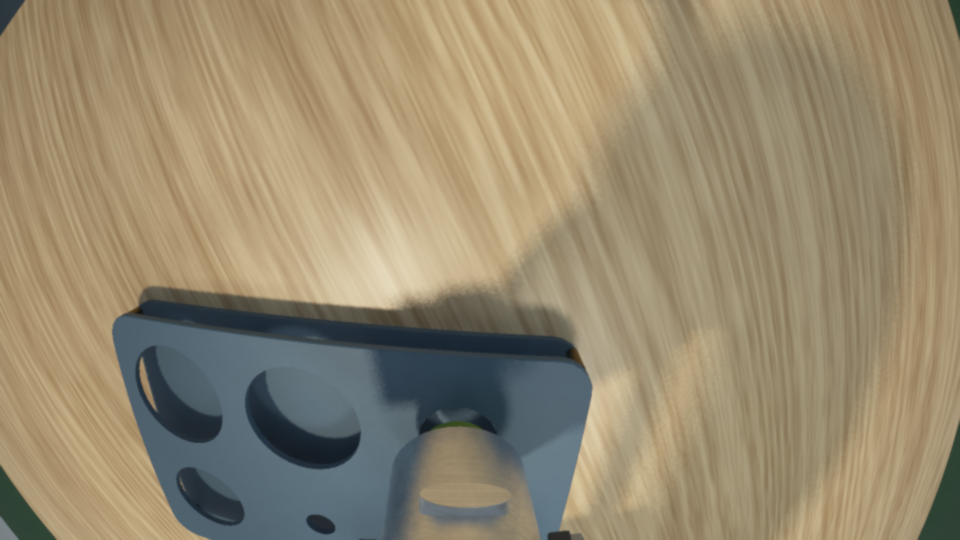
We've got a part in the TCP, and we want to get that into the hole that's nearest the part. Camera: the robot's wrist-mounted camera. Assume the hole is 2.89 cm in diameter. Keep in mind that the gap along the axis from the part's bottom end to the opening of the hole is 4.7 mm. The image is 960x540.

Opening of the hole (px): (457, 439)
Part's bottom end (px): (456, 447)
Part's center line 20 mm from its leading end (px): (458, 484)
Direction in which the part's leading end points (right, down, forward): [-0.07, -0.26, 0.96]
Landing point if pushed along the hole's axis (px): (457, 439)
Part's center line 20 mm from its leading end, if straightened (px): (454, 485)
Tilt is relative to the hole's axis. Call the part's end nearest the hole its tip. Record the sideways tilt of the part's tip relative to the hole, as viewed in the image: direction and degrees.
Left, 4°
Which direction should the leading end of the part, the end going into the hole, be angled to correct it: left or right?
right
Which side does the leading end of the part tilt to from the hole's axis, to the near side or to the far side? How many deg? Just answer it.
1 deg to the far side
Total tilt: 4 deg
